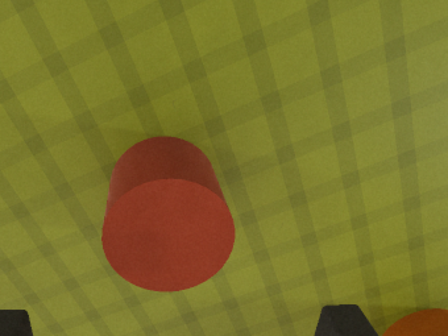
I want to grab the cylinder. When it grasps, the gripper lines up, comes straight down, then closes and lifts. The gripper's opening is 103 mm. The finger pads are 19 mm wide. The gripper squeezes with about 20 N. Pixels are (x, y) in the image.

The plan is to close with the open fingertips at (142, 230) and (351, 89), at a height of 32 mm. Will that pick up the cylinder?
No
